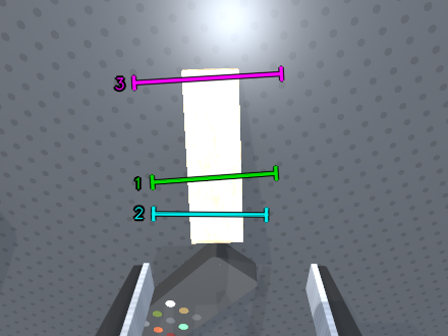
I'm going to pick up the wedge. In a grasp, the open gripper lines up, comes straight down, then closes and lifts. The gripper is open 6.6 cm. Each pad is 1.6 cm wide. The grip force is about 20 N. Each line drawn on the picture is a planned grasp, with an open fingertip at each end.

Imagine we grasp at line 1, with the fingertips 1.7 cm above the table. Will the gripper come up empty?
No.
